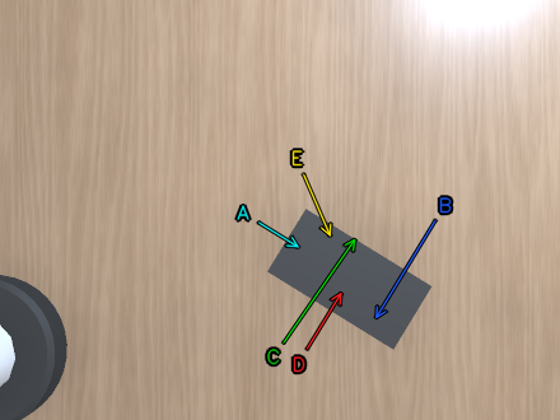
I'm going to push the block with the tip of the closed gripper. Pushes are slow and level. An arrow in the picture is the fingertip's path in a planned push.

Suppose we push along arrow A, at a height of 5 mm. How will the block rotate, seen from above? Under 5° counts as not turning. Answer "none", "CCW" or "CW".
none
